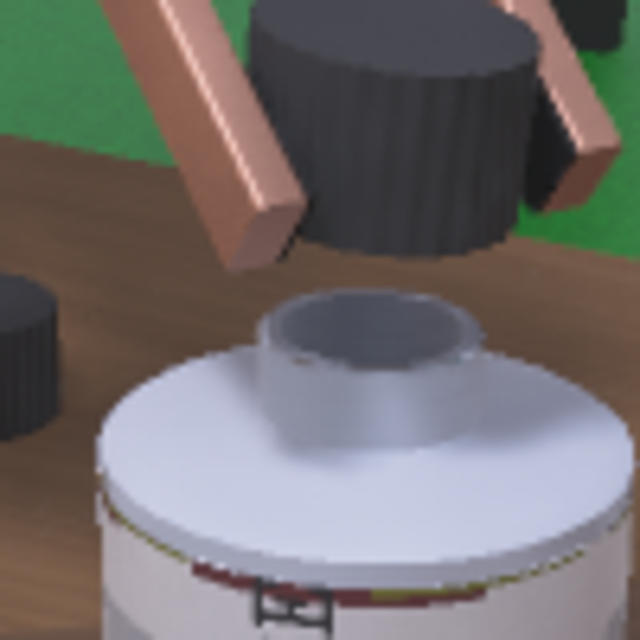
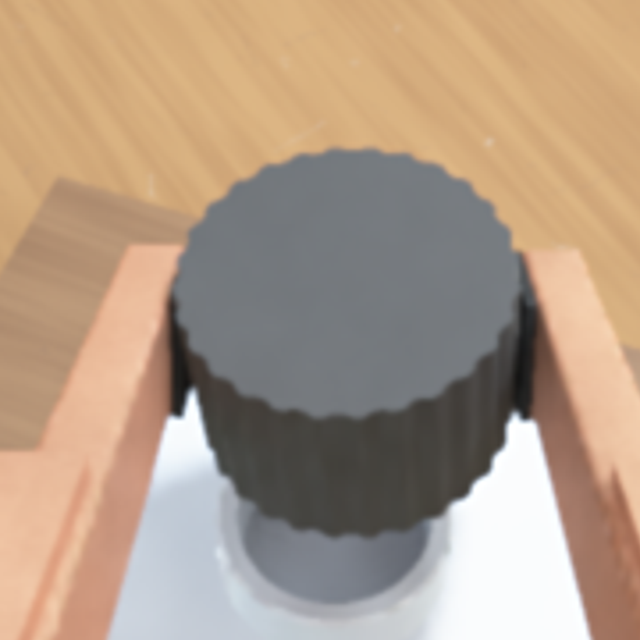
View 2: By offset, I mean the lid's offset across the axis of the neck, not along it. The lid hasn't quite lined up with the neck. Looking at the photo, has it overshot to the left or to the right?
It has overshot to the right.

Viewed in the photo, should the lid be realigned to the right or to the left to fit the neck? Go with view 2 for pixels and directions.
Left

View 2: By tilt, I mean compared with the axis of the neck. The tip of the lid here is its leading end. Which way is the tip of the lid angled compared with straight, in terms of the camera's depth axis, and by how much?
Toward the camera, 4°

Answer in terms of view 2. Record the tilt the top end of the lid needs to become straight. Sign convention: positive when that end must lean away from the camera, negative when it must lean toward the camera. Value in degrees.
-4°

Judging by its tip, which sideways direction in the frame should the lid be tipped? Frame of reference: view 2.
Left

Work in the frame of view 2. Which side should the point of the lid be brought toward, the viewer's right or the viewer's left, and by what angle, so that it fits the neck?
The viewer's left, 3°

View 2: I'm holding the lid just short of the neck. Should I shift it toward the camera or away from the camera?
I should shift it toward the camera.

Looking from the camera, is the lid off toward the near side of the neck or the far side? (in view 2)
Far side
